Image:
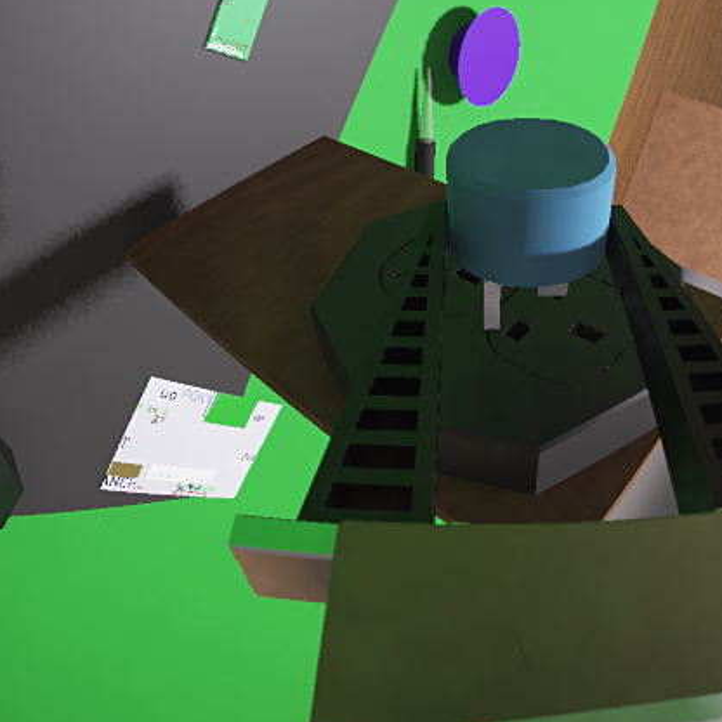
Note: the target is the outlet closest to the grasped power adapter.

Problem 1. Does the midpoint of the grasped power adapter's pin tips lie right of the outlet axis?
no
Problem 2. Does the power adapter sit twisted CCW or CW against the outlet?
It sits twisted 39.1° CCW.
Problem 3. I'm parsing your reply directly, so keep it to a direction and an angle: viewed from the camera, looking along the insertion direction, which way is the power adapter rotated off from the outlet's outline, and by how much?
counterclockwise 39.1°
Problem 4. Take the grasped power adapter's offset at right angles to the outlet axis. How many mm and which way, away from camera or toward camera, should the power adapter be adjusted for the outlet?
7.2 mm away from the camera.
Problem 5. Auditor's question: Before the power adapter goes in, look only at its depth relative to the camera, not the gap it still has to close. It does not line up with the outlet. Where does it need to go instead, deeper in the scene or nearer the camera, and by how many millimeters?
Deeper in the scene, 7.2 mm
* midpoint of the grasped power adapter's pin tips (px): [524, 292]
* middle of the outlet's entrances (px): [564, 321]
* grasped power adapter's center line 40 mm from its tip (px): [530, 167]
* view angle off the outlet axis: 45.5 deg
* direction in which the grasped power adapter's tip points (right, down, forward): [0.04, 0.80, 0.59]
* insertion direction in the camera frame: [0.06, 0.81, 0.59]
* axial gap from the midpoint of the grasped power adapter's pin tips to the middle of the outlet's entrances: 0.0174 m
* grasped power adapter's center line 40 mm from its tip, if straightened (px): [526, 167]
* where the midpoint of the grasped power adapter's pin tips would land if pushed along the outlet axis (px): [522, 336]
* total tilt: 1.3 deg
